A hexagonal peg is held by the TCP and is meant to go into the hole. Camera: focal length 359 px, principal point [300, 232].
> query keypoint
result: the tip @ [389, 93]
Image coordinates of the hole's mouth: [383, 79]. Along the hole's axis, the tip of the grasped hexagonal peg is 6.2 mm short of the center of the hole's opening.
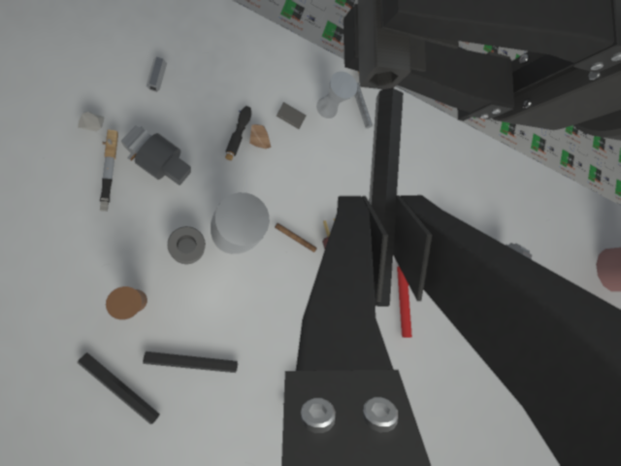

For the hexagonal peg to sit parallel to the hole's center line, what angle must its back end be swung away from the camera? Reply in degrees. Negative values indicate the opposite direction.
3
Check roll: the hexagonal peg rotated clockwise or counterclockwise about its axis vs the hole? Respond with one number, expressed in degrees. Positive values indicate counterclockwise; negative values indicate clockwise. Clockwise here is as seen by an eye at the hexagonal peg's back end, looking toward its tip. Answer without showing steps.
13
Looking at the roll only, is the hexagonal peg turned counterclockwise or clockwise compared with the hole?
Counterclockwise
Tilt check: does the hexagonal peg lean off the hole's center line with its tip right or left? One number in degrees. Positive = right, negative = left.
5
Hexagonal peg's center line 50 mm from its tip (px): [381, 214]
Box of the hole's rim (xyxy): [370, 72, 397, 85]
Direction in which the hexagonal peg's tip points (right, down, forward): [0.09, -0.99, 0.09]
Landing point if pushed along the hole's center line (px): [389, 79]
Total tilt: 6 degrees
